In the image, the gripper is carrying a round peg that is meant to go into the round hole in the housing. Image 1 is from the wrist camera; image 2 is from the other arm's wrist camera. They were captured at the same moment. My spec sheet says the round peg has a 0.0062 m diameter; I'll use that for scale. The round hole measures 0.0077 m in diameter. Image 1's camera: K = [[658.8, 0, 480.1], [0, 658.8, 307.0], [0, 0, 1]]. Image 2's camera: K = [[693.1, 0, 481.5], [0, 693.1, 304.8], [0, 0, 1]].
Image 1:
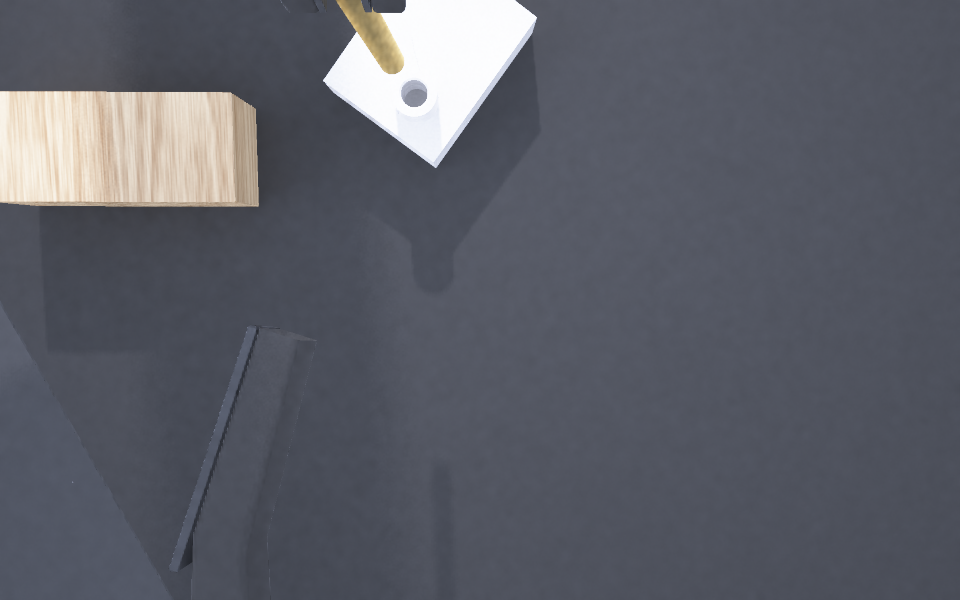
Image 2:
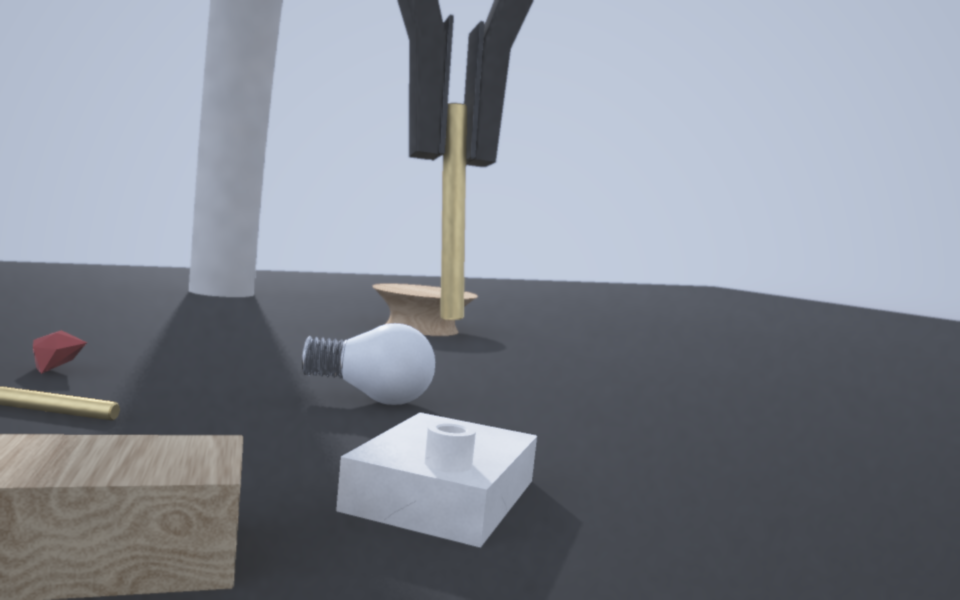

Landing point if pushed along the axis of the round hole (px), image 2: [441, 427]
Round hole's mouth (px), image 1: [414, 93]
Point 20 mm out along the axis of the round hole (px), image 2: [459, 355]
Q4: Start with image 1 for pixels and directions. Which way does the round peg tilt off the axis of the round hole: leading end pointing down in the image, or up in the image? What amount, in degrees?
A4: Down, 2°
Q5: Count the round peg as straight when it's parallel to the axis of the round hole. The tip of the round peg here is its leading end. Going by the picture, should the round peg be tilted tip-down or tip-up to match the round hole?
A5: tip-up
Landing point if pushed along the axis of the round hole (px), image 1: [404, 90]
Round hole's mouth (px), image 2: [451, 428]
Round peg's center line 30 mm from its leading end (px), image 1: [363, 13]
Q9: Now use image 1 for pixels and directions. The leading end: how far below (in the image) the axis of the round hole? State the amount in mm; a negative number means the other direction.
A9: -0.7
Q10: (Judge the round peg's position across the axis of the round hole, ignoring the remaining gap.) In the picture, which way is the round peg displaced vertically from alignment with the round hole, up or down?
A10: Up
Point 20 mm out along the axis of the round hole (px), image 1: [407, 75]
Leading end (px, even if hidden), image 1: [392, 62]
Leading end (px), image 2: [452, 318]
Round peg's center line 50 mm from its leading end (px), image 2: [454, 124]
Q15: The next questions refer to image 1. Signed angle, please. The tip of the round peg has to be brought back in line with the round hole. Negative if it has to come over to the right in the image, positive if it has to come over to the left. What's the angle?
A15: 4°
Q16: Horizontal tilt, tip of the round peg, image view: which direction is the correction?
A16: Left
